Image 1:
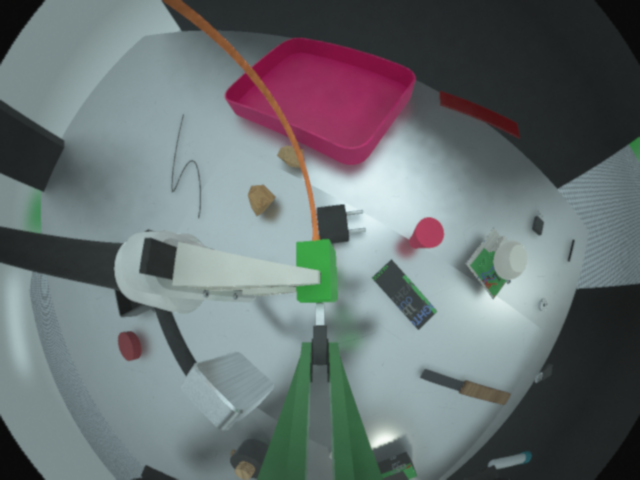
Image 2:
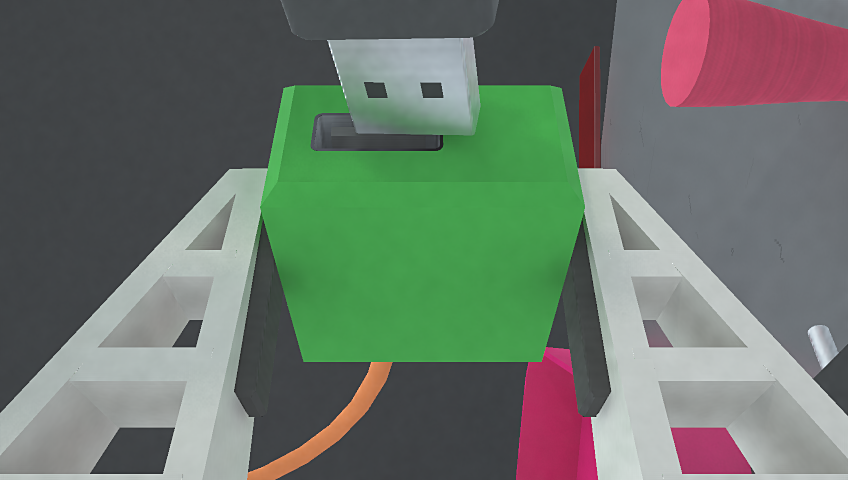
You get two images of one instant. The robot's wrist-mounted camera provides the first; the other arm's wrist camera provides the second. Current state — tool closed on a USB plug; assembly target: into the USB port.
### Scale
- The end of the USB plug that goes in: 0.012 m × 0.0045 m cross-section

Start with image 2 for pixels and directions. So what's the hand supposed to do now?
Swing the USB plug's tail end 9 deg right, pivoting on its tip. Turn it 11 deg counterclockwise, as seen from its tail end. Move the USB plug 4.1 mm left. Then guide it straight in.

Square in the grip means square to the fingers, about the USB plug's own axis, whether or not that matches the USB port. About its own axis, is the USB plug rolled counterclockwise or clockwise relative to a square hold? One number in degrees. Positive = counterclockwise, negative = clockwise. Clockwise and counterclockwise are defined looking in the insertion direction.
0
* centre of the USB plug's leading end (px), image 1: [320, 304]
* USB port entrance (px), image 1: [317, 302]
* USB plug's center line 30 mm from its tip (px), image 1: [319, 358]
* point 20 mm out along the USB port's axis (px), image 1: [318, 339]
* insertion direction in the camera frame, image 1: [-0.03, -0.96, 0.27]
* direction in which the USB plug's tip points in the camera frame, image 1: [0.00, -0.91, 0.41]
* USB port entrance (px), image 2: [377, 131]
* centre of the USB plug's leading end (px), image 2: [418, 120]
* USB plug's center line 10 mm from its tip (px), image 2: [400, 34]
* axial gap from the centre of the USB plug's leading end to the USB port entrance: 1.0 mm
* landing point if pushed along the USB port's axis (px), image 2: [418, 128]
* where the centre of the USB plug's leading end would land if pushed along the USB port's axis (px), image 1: [319, 302]

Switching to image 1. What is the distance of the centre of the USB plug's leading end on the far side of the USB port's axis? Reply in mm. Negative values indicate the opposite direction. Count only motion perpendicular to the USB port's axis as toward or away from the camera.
3.9

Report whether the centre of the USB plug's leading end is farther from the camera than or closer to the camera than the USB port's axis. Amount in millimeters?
farther, 3.9 mm

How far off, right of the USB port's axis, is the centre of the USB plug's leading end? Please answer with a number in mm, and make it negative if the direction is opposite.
1.3
